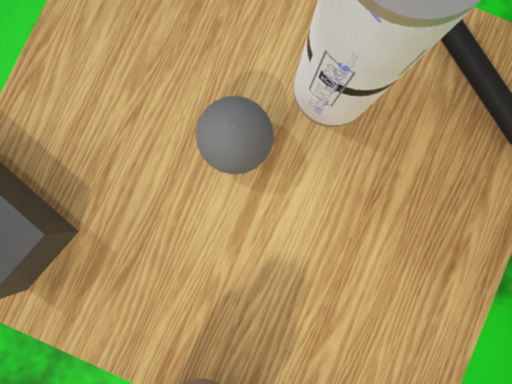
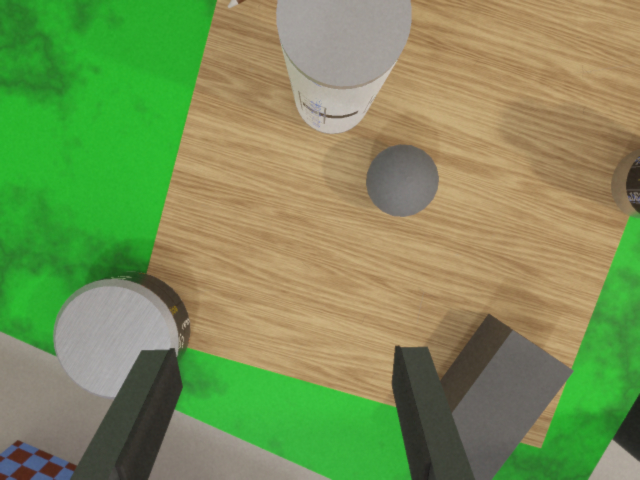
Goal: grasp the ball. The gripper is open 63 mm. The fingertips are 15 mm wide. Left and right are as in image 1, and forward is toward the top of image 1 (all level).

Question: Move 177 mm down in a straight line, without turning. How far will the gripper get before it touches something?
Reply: All the way
